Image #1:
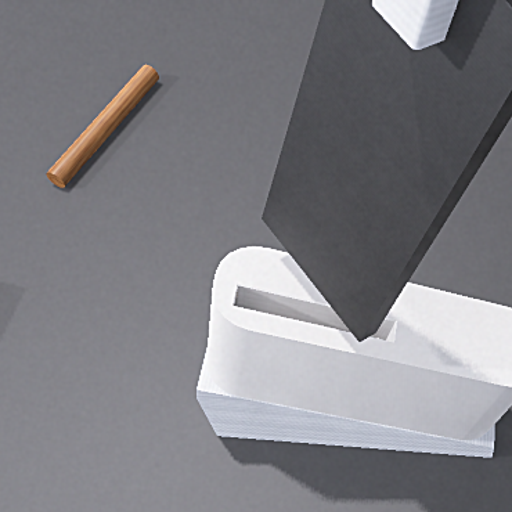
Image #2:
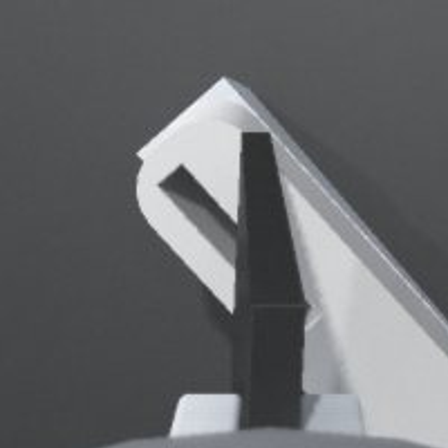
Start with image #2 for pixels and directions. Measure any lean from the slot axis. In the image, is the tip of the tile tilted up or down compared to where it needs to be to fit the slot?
up

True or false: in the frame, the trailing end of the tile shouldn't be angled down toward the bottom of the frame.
True

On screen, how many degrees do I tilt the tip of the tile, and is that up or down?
3°, down

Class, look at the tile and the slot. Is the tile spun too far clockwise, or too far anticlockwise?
clockwise

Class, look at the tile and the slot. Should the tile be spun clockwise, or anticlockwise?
anticlockwise

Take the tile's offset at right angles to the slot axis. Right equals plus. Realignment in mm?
-3 mm

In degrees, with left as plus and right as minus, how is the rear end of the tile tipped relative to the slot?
-3°

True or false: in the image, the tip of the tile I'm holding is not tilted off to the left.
False

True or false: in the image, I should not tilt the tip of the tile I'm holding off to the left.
True

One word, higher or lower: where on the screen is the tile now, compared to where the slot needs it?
higher

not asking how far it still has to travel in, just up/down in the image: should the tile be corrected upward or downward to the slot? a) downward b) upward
a

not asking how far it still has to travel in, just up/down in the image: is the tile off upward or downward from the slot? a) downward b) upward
b
